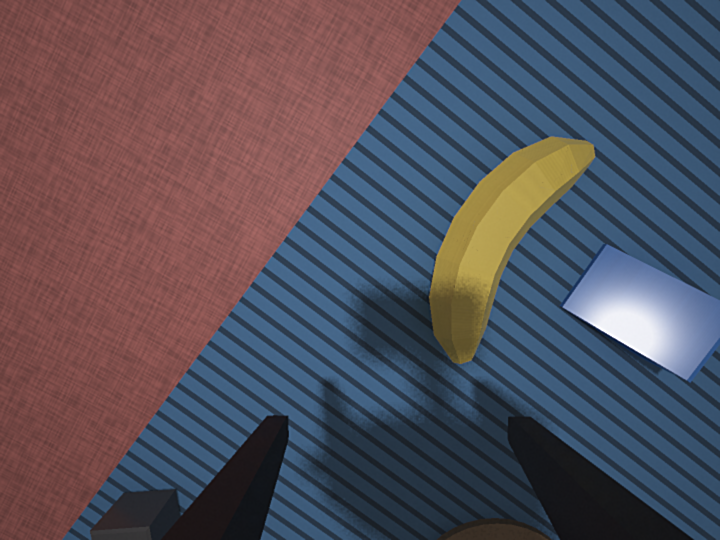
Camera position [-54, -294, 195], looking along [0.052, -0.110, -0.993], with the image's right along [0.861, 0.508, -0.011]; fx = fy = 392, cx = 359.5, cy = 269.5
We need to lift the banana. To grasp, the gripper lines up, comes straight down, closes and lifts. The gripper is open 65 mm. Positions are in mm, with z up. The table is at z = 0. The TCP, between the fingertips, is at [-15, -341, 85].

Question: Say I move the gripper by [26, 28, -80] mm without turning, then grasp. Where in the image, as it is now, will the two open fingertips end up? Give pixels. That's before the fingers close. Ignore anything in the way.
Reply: [392, 322] and [524, 323]

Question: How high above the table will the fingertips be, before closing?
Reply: 5 mm

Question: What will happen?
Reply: It's held firmly, and lifts cleanly.

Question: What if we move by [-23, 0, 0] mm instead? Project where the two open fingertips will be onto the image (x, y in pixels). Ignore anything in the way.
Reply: [222, 389] and [443, 390]
